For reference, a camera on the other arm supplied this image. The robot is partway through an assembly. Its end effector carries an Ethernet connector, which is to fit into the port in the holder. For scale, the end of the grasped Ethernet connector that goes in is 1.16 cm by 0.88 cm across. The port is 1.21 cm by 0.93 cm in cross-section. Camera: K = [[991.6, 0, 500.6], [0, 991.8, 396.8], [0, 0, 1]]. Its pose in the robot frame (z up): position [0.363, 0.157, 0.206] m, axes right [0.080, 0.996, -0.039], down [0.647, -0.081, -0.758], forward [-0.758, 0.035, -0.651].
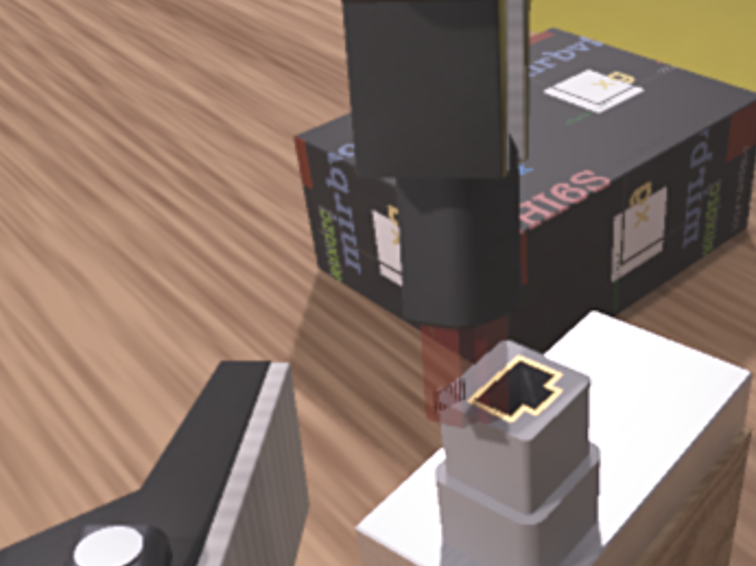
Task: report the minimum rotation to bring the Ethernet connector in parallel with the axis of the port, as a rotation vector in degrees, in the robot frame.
[2, 22, 0]
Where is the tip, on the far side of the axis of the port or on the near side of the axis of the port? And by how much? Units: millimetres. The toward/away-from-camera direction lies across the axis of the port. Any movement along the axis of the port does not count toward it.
8.4 mm to the near side
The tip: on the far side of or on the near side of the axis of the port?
Near side
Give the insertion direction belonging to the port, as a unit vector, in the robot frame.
[0.00, 0.00, -1.00]
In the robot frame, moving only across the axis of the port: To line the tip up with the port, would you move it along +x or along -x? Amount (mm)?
8.1 mm -x
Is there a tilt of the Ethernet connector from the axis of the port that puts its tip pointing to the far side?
No
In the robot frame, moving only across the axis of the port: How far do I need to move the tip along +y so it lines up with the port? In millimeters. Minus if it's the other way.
+7.6
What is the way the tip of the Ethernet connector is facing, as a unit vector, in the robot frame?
[0.37, -0.04, -0.93]
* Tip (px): x=468, y=413
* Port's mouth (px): x=515, y=387
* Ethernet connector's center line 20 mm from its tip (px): x=462, y=279
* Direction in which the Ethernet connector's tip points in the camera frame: [0.03, 0.95, 0.33]
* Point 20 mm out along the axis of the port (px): x=511, y=280
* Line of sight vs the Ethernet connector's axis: 70°
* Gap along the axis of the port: 2.6 mm
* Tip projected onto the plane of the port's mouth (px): x=469, y=426
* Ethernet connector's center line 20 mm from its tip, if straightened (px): x=459, y=301
